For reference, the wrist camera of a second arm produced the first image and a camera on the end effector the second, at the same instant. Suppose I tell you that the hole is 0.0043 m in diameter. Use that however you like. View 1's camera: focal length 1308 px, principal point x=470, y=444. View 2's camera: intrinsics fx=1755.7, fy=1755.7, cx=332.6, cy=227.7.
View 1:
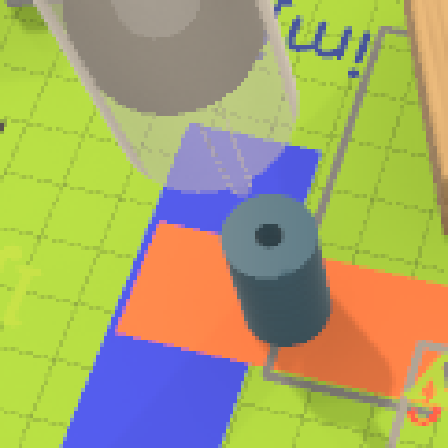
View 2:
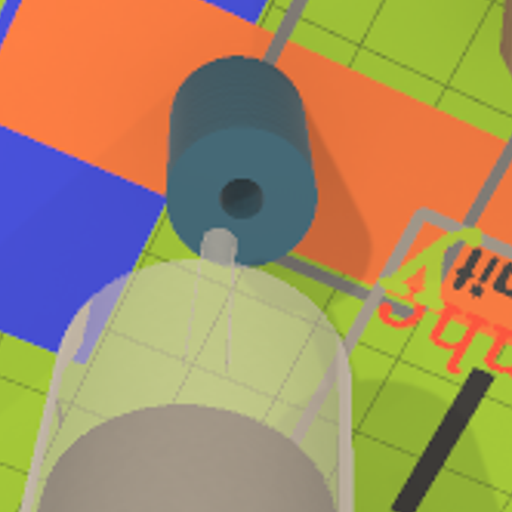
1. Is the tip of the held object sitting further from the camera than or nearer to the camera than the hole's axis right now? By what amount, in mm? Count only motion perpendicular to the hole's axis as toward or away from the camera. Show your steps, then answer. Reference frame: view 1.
View 1: tip at x=241, y=186, hole at x=269, y=235
View 2: tip at x=219, y=241, hole at x=241, y=198
Let g be the gap along the axis, d the offset away from view 1's camera, and s the offset to the right in view 1
s ≈ -2.2 mm
In view 1 it looks 7.5 mm out along the axis: 0.54 g + 0.84 d + 0.01 s = 7.5
In view 2 it looks 3.8 mm out along the axis: 0.38 g - 0.93 d - 0.03 s = 3.8
Solving: g = 12.3 mm, d = 1.0 mm
Final answer: Further, 1.0 mm
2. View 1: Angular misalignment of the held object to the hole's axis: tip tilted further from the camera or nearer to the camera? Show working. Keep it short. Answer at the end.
Tip at x=241, y=186
30 mm back along its center line: x=191, y=74
If it were straight, that would be at x=203, y=45
The difference has a component of 24.0 px nearer to the camera
At about 6.74 px/mm, that's 24.0 / 6.74 = 3.6 mm
Its tail end leans asin(3.6 / 30) = 7° that way, so its tip points further from the camera
Final answer: Further
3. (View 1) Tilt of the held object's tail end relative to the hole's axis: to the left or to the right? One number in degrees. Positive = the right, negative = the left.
-4
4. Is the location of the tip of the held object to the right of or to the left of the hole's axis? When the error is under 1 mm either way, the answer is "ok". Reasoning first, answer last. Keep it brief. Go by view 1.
Tip at x=241, y=186, hole at x=269, y=235
Gap along the axis ≈ 12.4 mm
Pushed straight in, it lands at x=253, y=233
Its miss has a component of 14.5 px to the left
Scale that way ≈ 6.66 px/mm
Offset = 14.5 / 6.66 = 2.2 mm
Final answer: Left
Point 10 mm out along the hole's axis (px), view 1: x=260, y=198
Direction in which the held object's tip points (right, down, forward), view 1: [0.03, 0.25, 0.97]
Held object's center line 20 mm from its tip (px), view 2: x=205, y=368
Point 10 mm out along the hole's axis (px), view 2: x=243, y=239
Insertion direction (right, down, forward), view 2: [-0.07, -0.39, 0.92]
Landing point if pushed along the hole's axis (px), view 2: x=218, y=190
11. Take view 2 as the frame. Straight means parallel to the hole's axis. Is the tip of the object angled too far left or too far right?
Too far right
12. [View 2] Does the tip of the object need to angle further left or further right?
Further left
